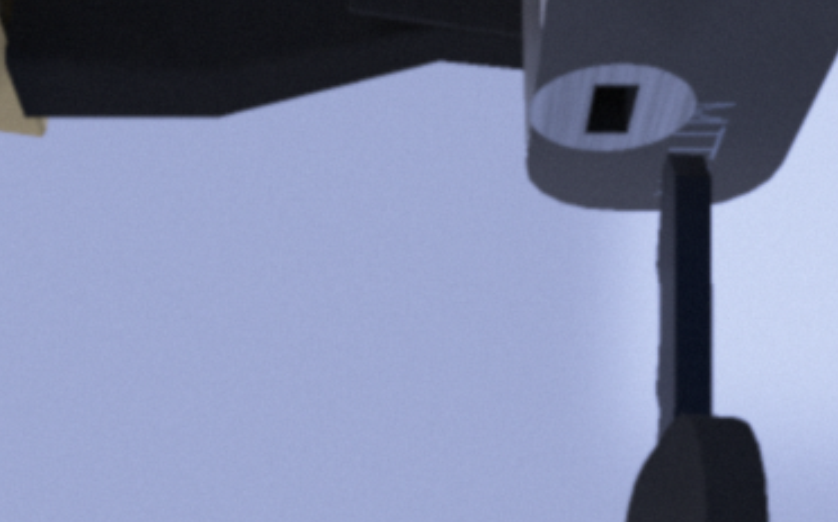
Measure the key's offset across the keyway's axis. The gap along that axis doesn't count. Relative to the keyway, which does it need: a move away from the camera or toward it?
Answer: away
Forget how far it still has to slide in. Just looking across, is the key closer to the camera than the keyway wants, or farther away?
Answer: closer
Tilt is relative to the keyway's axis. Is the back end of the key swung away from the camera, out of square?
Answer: No
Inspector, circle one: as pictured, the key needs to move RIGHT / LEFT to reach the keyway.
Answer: Left
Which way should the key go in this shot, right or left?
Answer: It should go left.
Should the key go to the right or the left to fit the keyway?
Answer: It should go to the left.
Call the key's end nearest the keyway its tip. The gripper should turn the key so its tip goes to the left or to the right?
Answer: So the tip goes to the left.
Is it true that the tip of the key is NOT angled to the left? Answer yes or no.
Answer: yes
